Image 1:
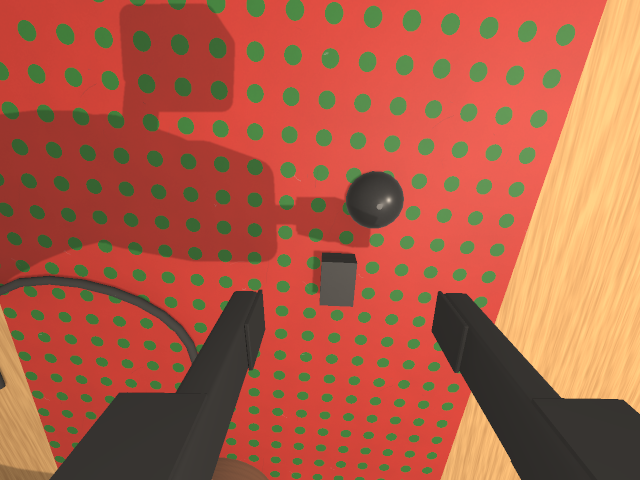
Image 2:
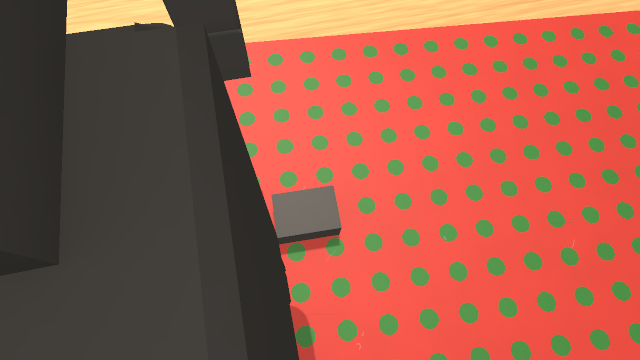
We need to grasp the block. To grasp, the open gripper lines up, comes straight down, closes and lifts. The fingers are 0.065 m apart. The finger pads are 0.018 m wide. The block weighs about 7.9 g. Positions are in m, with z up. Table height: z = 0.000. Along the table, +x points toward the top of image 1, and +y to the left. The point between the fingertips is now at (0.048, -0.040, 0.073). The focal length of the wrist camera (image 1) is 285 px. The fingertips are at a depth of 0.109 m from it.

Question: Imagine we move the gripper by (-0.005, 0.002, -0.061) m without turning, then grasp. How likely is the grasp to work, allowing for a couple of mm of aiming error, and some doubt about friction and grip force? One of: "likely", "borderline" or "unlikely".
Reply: borderline
